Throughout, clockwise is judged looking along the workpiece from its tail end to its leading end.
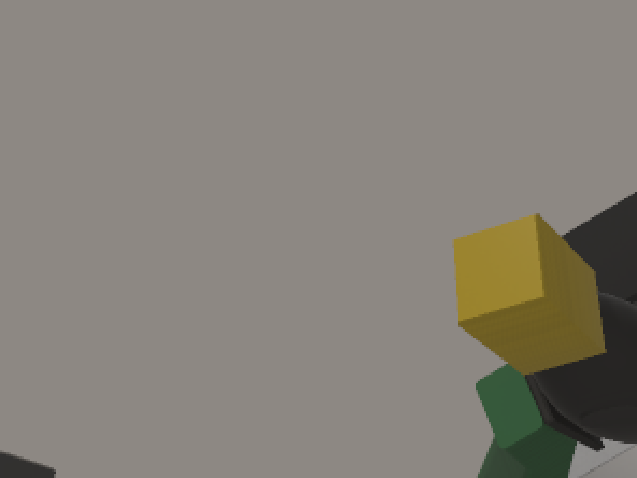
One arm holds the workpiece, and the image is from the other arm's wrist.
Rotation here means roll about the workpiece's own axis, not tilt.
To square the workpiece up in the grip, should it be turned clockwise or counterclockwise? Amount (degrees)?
Clockwise, 16 deg

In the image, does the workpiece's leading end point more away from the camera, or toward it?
Toward

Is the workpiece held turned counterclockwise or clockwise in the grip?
Counterclockwise
